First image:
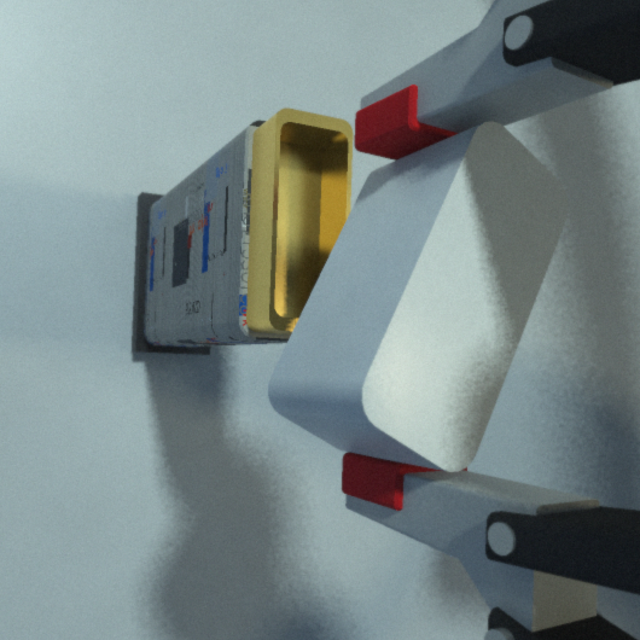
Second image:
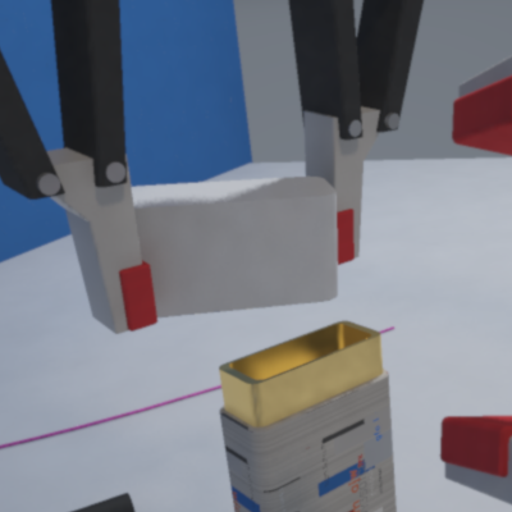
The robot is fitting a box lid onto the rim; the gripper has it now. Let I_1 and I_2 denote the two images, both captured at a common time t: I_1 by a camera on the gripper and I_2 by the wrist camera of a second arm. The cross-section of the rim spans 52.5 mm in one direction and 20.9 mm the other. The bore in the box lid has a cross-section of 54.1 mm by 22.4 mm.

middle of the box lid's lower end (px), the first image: [366, 306]
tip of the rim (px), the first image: [312, 222]
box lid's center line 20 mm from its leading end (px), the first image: [433, 297]
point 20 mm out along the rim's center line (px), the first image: [356, 205]
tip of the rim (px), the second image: [302, 349]
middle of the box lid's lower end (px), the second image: [235, 294]
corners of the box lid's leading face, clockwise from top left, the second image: [134, 288], [323, 271], [342, 300], [132, 321]
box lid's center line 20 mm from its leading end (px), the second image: [230, 227]
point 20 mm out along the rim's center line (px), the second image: [296, 290]
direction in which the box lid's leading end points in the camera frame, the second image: [0.01, 0.91, 0.40]
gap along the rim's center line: 24.7 mm
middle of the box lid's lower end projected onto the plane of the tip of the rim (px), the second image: [246, 371]
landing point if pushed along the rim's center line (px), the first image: [310, 313]
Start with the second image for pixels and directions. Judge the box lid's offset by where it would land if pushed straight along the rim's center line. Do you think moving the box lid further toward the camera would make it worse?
Yes
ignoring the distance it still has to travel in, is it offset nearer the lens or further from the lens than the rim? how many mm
nearer the lens, 12.1 mm
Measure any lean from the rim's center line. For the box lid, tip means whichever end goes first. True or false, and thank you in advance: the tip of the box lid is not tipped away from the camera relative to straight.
False
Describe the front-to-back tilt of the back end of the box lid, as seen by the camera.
Leaning toward the camera
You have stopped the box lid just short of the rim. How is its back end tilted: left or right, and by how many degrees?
Right, 3°
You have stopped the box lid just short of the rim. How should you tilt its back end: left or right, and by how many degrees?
Left, 3°
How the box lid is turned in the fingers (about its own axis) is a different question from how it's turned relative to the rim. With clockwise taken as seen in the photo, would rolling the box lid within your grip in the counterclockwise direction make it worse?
No
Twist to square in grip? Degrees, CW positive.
-27°
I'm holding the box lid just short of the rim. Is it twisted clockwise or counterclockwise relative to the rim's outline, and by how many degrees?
Clockwise, 27 degrees.
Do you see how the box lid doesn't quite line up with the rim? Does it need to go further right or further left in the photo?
It needs to go further right.
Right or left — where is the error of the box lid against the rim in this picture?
Left
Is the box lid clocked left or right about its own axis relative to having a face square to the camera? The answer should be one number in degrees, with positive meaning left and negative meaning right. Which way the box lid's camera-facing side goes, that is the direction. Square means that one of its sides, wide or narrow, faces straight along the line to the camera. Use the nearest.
-4
